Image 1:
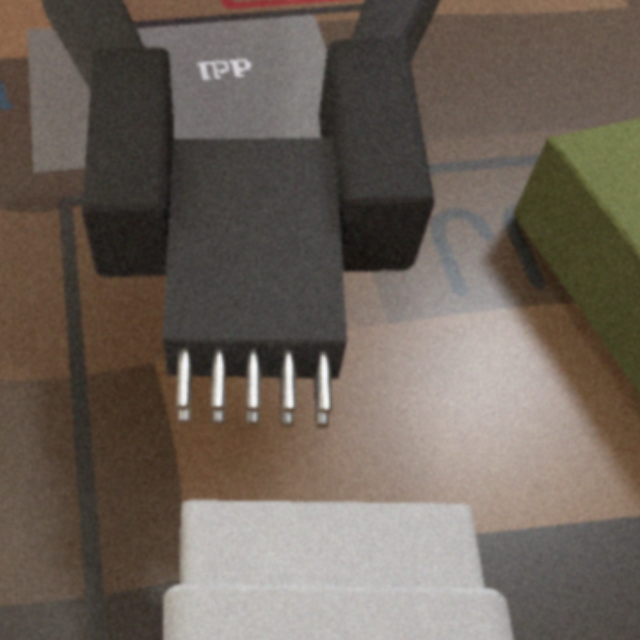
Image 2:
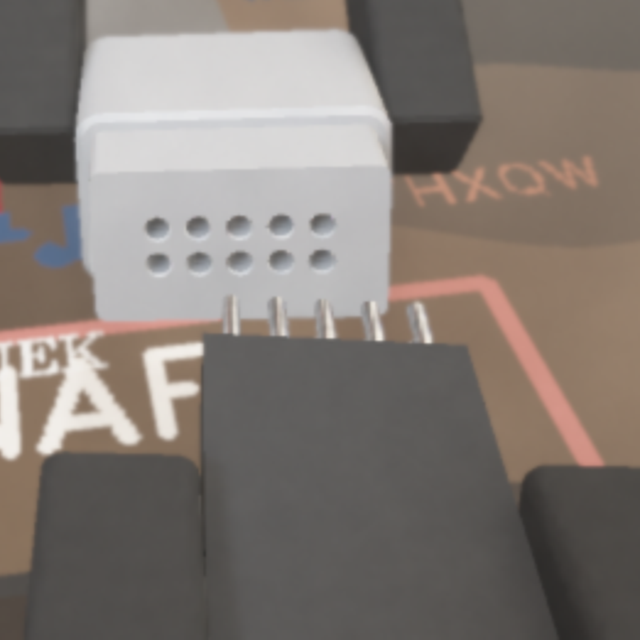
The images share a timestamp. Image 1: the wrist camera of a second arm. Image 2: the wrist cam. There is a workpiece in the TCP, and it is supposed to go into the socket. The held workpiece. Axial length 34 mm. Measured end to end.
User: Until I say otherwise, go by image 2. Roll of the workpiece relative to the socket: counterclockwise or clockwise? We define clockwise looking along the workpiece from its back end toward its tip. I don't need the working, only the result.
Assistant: clockwise
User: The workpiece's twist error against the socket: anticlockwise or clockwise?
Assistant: The twist error is clockwise.
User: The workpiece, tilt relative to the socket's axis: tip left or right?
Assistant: right
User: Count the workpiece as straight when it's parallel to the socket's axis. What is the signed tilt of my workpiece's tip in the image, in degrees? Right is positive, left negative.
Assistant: 2°
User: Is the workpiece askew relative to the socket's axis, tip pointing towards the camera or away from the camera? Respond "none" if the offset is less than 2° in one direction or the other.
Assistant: none
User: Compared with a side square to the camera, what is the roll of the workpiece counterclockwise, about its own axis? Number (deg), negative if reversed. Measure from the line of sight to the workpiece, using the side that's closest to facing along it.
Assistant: -10
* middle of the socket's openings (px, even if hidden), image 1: (315, 527)
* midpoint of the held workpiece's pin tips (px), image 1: (253, 416)
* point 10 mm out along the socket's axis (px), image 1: (308, 428)
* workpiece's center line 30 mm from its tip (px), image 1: (252, 184)
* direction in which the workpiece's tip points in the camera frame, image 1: [-0.06, 0.84, -0.53]
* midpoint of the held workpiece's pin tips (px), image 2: (321, 325)
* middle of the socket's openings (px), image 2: (239, 245)
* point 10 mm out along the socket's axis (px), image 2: (249, 317)
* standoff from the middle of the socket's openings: 11.2 mm
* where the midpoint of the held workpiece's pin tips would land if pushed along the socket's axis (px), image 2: (303, 243)
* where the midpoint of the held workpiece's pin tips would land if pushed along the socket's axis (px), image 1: (258, 526)
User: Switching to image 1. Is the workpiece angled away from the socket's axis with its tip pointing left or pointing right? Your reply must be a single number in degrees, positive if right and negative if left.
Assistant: -2
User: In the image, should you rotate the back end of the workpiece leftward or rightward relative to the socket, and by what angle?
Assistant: Leftward, 2°
